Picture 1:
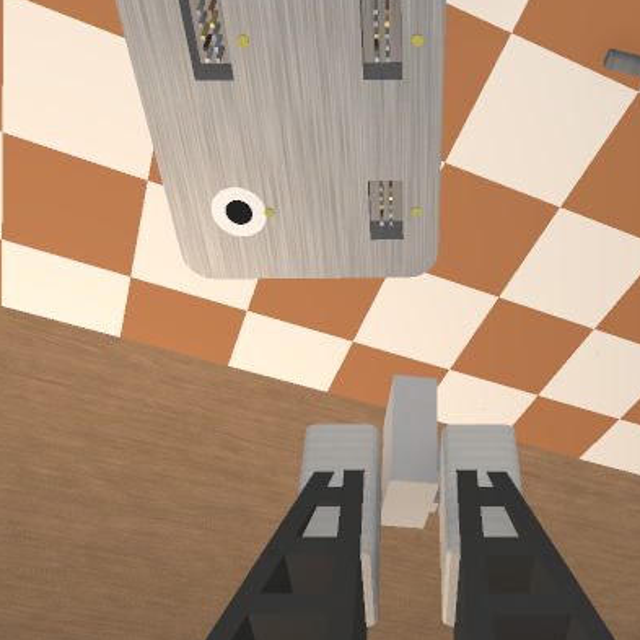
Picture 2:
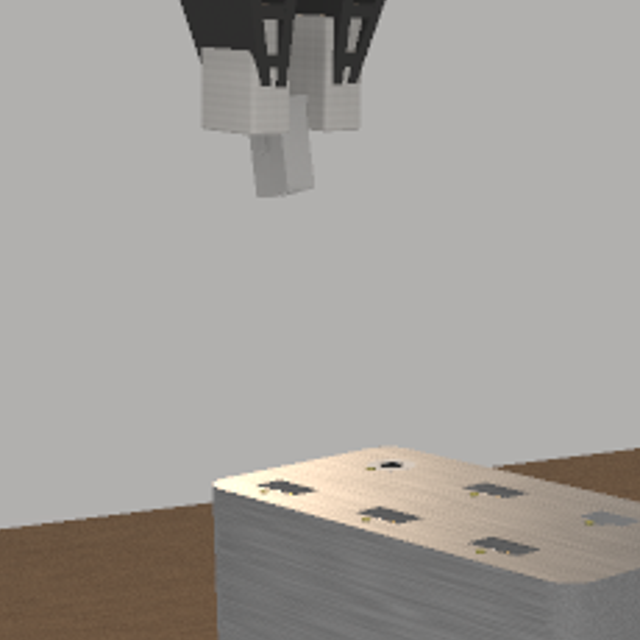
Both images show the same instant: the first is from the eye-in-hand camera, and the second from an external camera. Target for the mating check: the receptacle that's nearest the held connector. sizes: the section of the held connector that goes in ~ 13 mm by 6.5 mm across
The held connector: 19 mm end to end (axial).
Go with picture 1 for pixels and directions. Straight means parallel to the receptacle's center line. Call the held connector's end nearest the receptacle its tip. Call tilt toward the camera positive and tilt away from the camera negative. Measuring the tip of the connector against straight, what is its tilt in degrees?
+11°
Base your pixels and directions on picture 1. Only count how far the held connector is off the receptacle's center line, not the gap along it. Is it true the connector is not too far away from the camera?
Yes
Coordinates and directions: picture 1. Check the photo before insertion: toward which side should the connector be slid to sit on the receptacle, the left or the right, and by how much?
The left, 4 mm
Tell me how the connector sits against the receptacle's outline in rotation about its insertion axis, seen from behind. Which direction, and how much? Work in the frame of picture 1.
Clockwise, 8 degrees
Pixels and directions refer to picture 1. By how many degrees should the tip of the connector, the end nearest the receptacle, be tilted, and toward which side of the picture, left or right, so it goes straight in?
2° to the left
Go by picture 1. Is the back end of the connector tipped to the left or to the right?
left
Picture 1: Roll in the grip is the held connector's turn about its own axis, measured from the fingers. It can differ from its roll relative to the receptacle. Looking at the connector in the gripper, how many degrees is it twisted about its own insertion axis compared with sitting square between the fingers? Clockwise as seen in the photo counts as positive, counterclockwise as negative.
8°
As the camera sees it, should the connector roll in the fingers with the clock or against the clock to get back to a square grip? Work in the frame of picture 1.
against the clock
